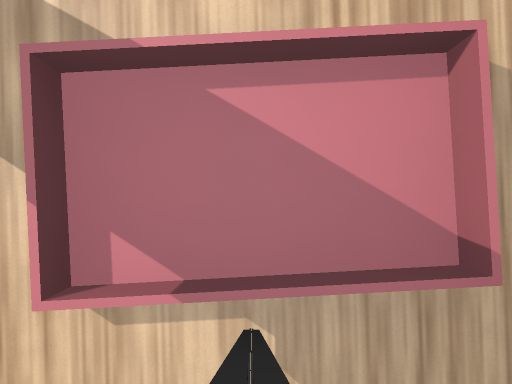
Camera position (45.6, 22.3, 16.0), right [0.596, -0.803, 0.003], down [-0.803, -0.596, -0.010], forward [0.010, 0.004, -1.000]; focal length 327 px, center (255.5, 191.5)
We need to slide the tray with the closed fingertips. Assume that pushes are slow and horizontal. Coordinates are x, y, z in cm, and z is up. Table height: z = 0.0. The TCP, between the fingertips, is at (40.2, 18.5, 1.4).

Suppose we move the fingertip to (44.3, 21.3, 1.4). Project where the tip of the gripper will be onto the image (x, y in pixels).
(255, 232)

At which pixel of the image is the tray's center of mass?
(259, 168)

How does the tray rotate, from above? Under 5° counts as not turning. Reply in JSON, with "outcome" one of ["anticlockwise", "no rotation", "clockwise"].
{"outcome": "no rotation"}
